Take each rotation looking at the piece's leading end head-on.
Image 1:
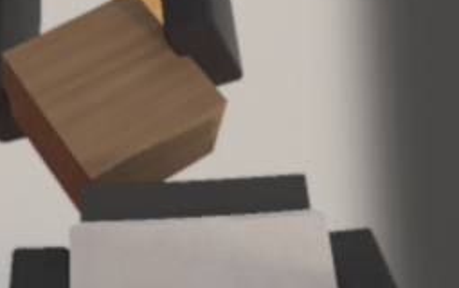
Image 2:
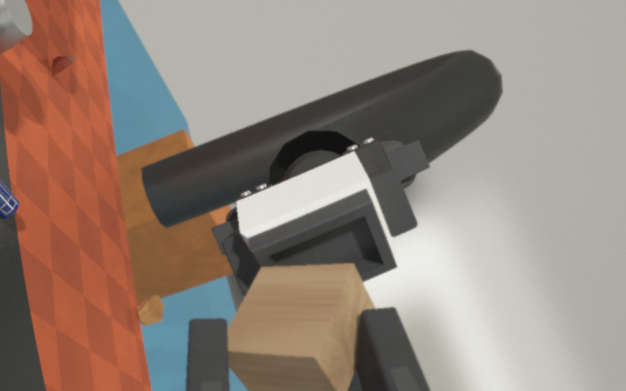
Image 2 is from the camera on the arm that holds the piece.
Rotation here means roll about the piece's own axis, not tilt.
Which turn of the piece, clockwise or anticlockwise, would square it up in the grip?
Anticlockwise
